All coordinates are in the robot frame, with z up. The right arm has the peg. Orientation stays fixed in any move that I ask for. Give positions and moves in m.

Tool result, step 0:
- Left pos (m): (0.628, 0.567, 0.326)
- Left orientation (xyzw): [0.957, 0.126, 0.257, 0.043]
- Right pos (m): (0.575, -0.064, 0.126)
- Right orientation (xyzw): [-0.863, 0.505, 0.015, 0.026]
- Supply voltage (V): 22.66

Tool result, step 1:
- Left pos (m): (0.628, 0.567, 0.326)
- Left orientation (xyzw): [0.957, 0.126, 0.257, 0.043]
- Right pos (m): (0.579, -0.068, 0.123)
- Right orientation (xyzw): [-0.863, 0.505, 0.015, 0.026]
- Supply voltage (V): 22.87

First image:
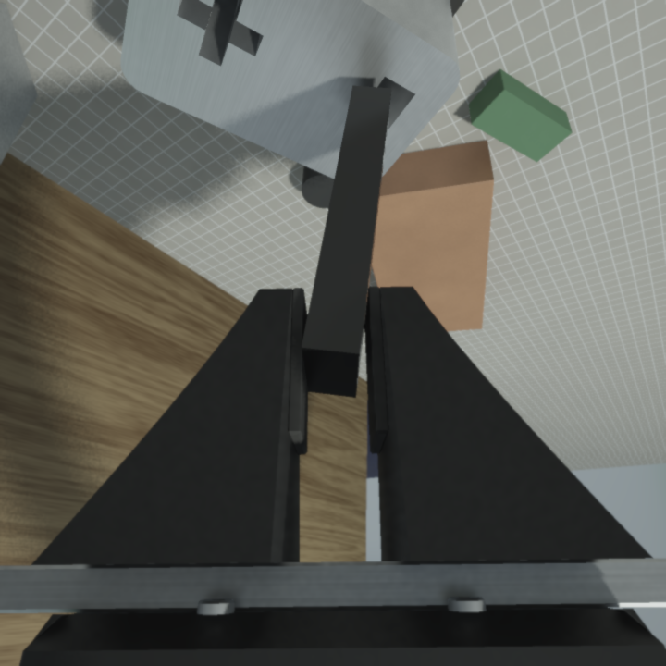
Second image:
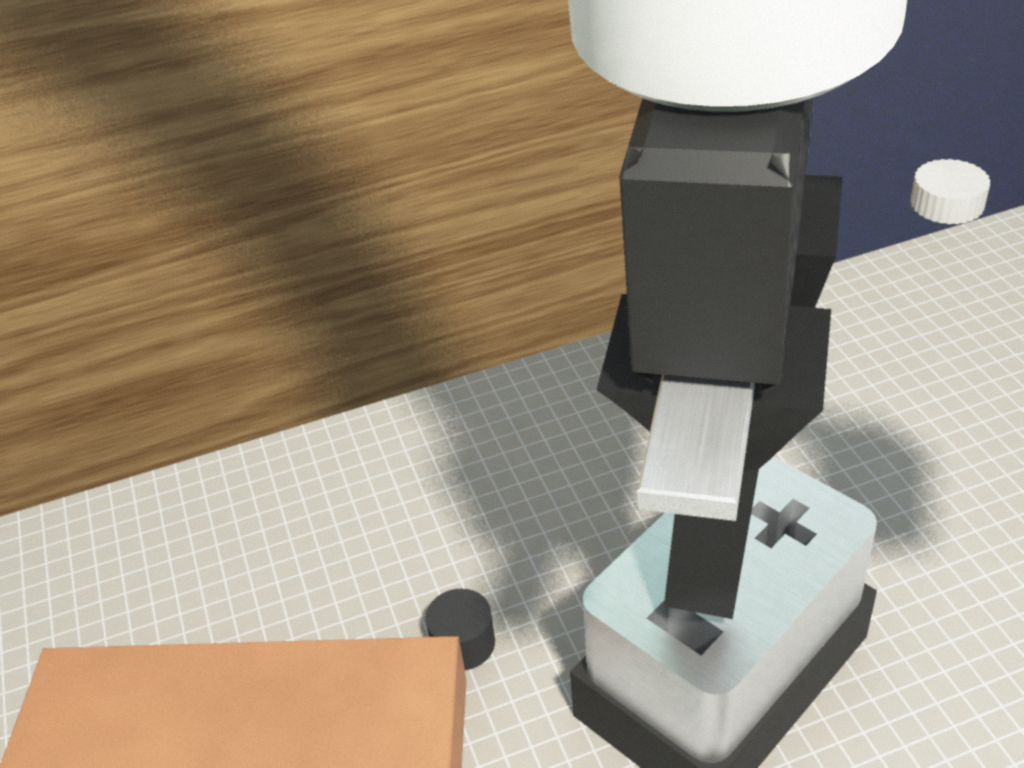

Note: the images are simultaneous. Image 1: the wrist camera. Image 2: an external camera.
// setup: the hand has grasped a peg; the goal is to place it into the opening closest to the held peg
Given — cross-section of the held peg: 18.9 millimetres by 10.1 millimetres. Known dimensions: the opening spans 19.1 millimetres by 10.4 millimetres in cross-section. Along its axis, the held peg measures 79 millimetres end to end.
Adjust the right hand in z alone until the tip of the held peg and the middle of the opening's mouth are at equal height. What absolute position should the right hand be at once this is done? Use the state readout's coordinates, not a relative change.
(0.579, -0.068, 0.115)
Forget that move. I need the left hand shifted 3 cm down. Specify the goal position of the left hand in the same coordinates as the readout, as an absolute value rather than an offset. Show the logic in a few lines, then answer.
Now at (0.628, 0.567, 0.326)
Move by (0.000, 0.000, -0.030)
x: 0.628 + 0.000 = 0.628
y: 0.567 + 0.000 = 0.567
z: 0.326 - 0.030 = 0.296
Final answer: (0.628, 0.567, 0.296)
